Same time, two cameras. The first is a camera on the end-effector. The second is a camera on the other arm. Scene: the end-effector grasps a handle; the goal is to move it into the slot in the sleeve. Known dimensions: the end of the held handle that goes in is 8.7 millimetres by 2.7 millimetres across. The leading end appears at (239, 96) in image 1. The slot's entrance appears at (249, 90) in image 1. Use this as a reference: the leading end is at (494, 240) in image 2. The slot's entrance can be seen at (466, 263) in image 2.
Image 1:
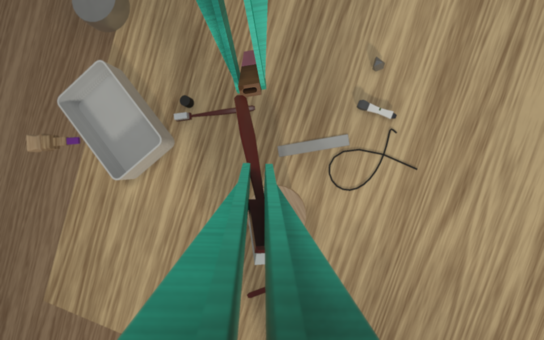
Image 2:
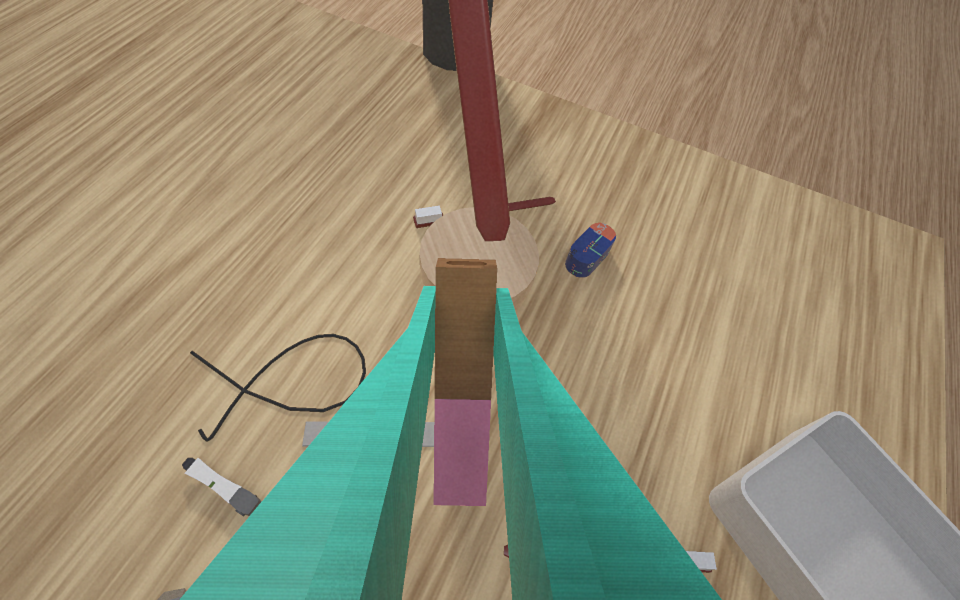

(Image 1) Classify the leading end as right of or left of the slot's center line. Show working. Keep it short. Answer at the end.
Leading end at (239, 96), slot at (249, 90)
Gap along the axis ≈ 5.9 mm
Pushed straight in, it lands at (240, 92)
Its miss has a component of 9.1 px left
Scale that way ≈ 1.42 px/mm
Offset = 9.1 / 1.42 = 6.4 mm
=> left
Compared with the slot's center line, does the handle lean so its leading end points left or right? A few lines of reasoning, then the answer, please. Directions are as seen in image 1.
Leading end at (239, 96)
50 mm back along its center line: (247, 134)
If it were straight, that would be at (234, 136)
The difference has a component of 13.2 px right
At about 1.78 px/mm, that's 13.2 / 1.78 = 7.4 mm
Its back end leans asin(7.4 / 50) = 9° that way, so its leading end points left
=> left
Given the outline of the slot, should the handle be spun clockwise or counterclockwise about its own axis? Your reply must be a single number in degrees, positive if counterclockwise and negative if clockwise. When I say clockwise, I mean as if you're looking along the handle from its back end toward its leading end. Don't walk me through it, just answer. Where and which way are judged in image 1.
17
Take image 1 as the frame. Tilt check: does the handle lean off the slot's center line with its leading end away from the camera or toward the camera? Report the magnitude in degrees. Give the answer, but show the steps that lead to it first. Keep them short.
If it were straight, the handle would be seen about 27° from end-on
It's seen about 25° from end-on
Its back end leans 27 - 25 = 2° toward the camera, so its leading end points away from the camera
=> 2 degrees away
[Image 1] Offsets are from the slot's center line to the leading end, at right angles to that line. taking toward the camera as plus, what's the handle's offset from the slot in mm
-2.5 mm
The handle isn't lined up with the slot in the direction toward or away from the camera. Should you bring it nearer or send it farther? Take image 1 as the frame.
Nearer
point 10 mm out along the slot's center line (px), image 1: (249, 97)
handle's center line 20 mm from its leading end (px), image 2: (485, 157)
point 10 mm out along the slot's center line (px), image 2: (467, 223)
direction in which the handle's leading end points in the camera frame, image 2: [0.12, 0.94, 0.31]
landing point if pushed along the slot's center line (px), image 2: (493, 263)
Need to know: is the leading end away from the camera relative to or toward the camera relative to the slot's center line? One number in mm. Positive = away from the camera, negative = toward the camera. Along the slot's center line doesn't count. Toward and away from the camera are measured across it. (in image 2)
0.5
